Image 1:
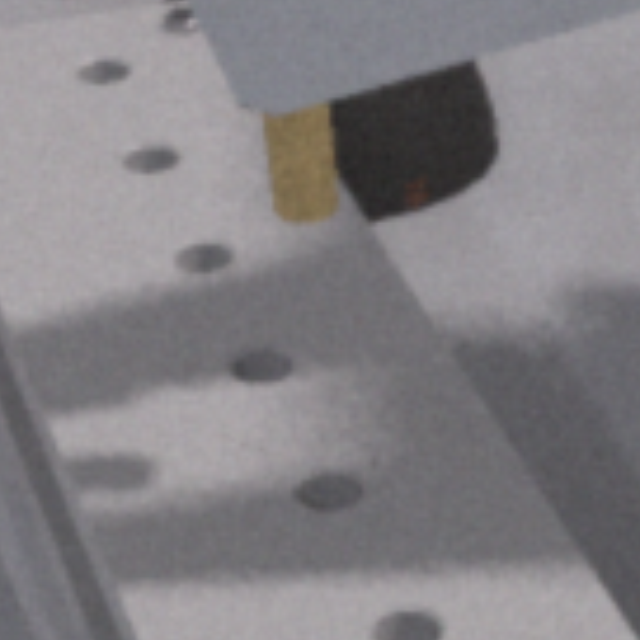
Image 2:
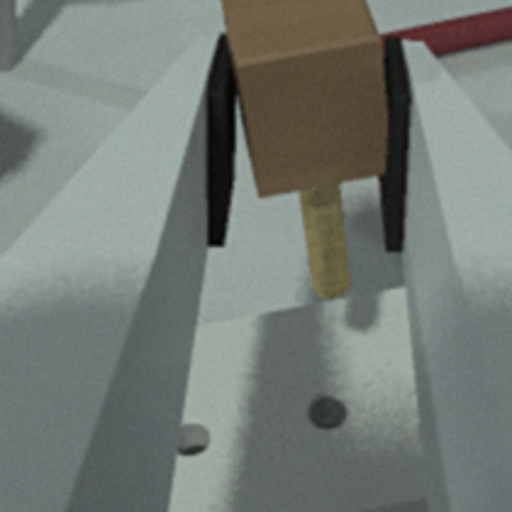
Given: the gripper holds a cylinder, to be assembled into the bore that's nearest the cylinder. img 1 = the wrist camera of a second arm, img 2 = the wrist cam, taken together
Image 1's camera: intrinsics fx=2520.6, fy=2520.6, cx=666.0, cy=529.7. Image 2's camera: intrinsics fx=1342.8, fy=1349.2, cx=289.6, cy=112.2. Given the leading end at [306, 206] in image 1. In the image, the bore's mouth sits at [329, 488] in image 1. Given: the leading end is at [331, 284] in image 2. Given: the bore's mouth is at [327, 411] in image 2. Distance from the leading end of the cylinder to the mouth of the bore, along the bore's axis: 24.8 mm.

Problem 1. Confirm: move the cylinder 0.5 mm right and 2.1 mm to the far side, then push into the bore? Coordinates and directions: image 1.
No. That move goes the wrong way. Tilt the cylinder's back end 3° right, pivoting on its leading end. Move the cylinder 0.5 mm right and 2.1 mm to the near side. Then guide it straight in.
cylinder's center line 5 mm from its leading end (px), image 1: [299, 148]
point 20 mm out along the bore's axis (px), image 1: [317, 275]
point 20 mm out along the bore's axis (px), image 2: [317, 312]
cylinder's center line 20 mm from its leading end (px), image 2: [315, 157]
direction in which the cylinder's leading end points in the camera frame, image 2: [0.11, 0.78, 0.61]
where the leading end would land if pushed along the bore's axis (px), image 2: [343, 408]
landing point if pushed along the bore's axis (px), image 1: [321, 472]
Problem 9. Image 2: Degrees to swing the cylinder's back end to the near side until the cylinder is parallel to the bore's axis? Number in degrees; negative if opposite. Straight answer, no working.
3
